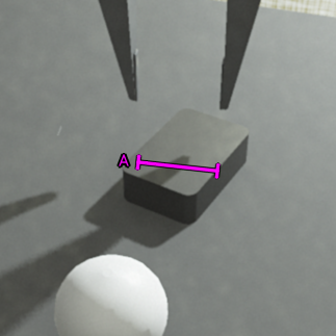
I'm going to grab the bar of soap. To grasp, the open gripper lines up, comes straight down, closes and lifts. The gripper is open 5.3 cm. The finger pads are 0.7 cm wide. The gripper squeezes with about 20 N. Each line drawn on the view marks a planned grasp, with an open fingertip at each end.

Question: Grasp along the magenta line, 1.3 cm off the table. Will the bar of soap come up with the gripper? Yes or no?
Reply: No
